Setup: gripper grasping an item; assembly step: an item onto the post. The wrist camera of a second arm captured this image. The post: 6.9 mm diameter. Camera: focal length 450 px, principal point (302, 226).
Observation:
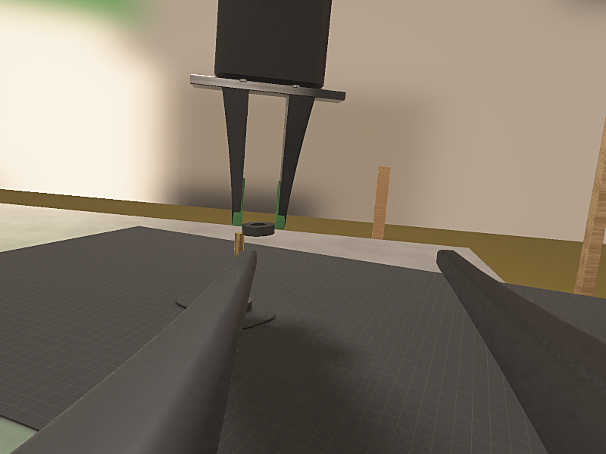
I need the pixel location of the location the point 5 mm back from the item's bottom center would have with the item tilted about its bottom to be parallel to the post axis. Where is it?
(258, 226)
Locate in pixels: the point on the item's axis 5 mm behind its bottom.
(258, 226)
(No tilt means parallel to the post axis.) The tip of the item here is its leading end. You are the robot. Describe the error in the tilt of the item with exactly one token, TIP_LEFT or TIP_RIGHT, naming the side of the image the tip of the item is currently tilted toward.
TIP_RIGHT
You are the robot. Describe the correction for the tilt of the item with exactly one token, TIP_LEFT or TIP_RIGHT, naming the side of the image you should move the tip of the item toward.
TIP_LEFT
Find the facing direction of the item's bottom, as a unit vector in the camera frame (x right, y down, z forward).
[0.01, 0.98, 0.18]
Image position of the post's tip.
(239, 232)
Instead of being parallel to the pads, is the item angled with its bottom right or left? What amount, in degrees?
Right, 6 degrees
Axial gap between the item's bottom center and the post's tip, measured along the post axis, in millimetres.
2.0 mm
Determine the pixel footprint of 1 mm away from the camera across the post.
0.3
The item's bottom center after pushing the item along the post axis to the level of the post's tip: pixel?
(258, 236)
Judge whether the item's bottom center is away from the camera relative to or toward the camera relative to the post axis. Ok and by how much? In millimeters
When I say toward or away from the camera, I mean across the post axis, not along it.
Unclear from this view: probably between 12.0 mm toward and 4.0 mm away. I'd look again from closer, or from another side.
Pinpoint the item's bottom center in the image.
(258, 233)
